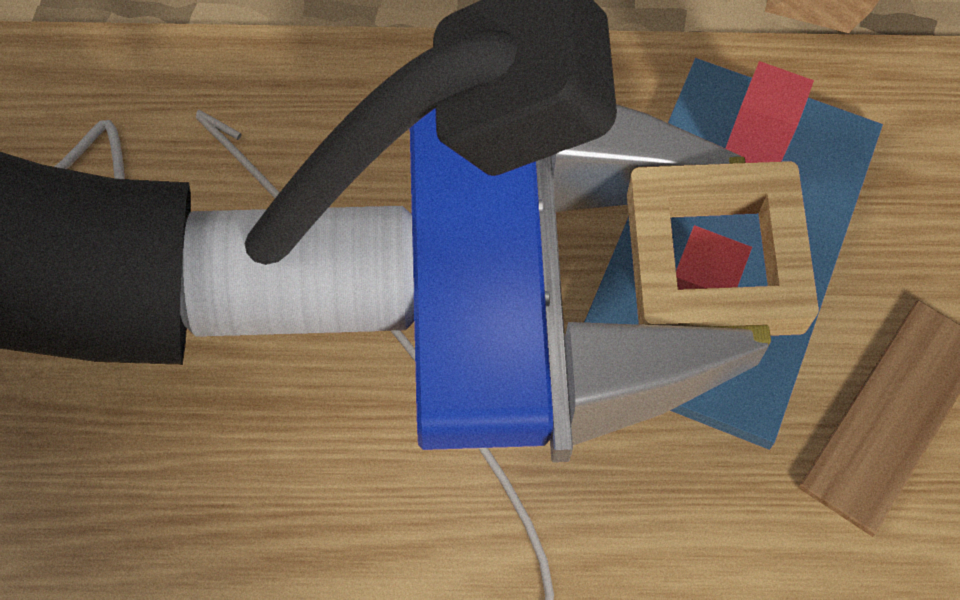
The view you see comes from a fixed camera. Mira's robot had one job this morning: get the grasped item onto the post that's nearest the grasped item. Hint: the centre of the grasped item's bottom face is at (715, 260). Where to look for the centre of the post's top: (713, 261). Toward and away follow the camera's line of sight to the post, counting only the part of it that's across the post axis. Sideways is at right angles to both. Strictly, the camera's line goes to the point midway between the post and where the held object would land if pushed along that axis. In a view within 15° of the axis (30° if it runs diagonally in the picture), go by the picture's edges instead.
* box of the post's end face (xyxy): [674, 225, 752, 298]
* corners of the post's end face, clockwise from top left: (694, 225), (752, 246), (733, 298), (674, 276)
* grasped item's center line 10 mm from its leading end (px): (720, 248)
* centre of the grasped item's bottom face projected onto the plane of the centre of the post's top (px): (713, 264)
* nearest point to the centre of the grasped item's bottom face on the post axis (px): (715, 257)
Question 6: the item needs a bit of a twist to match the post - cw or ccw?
cw
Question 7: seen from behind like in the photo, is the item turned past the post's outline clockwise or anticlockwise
anticlockwise
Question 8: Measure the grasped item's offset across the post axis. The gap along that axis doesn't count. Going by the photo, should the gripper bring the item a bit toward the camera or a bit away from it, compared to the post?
A bit away from the camera, 1.0 mm.
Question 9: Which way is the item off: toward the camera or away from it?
Toward the camera, 1.0 mm.
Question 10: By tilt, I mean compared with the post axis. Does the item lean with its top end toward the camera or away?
toward
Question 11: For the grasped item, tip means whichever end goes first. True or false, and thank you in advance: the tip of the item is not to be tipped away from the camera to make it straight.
True
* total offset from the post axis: 1.1 mm
